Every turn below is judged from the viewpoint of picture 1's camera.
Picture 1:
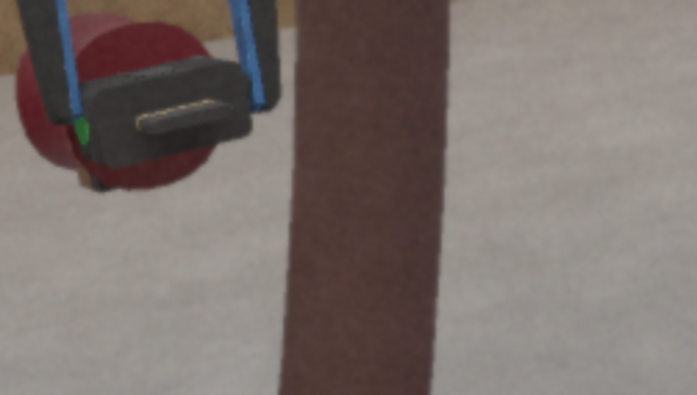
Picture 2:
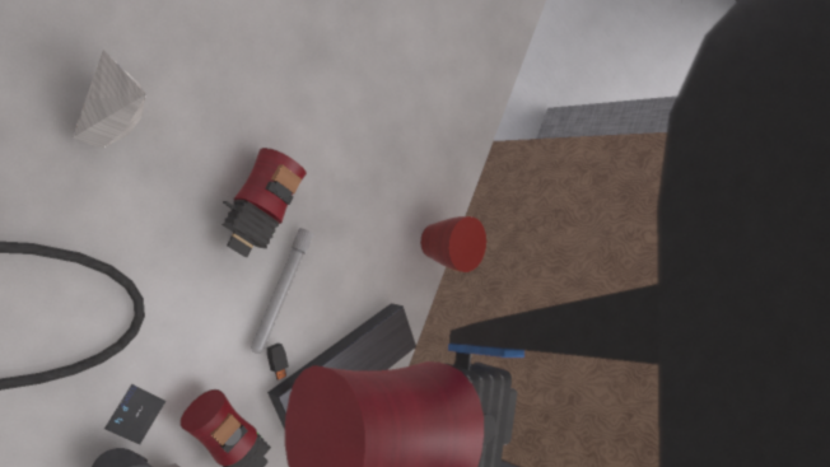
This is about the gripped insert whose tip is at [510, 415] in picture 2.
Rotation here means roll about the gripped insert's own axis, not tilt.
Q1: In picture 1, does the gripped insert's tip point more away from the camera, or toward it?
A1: toward
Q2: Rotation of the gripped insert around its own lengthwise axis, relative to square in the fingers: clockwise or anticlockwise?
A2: anticlockwise
